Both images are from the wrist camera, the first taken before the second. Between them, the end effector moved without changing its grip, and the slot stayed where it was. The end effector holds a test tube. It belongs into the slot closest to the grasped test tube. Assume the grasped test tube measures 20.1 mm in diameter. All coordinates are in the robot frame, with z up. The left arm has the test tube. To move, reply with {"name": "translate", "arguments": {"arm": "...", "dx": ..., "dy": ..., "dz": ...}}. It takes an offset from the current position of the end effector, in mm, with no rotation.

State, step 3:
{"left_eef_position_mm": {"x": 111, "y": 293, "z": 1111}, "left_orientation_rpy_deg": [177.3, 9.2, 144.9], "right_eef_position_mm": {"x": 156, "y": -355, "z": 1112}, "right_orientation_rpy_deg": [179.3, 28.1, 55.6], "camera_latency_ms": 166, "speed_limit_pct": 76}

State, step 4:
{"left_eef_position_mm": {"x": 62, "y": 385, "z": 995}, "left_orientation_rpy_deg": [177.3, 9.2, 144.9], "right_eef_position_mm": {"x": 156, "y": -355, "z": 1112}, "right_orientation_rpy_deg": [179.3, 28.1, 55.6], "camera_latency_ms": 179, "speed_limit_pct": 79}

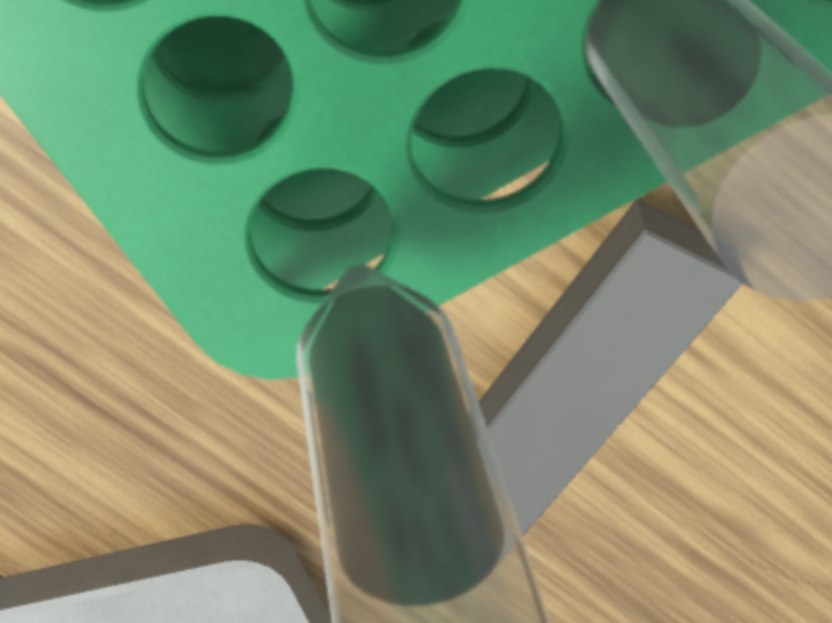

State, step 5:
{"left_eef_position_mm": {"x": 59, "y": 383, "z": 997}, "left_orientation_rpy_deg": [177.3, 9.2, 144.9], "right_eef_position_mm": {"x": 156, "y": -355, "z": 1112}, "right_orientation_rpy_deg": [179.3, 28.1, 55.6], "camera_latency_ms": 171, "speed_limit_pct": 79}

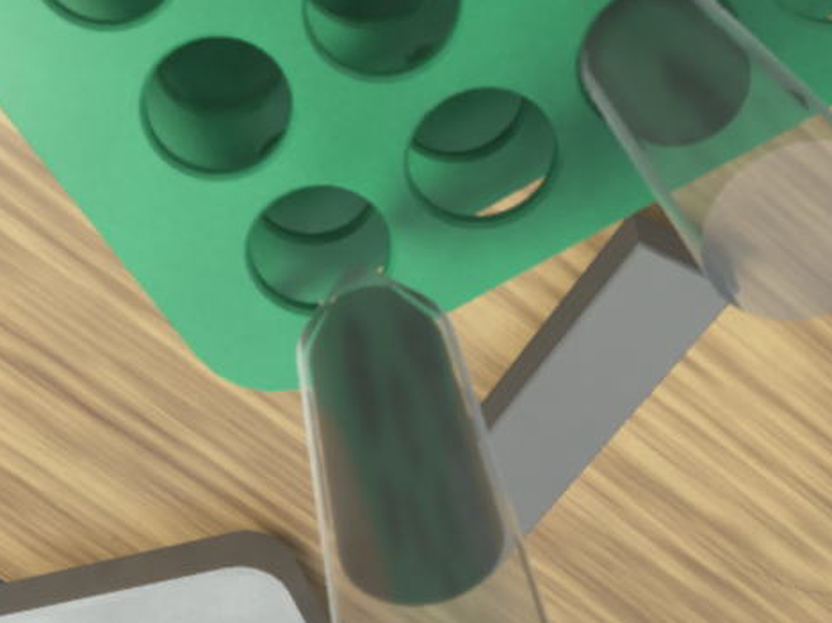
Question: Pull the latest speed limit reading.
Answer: 79%

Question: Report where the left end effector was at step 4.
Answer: {"x": 62, "y": 385, "z": 995}
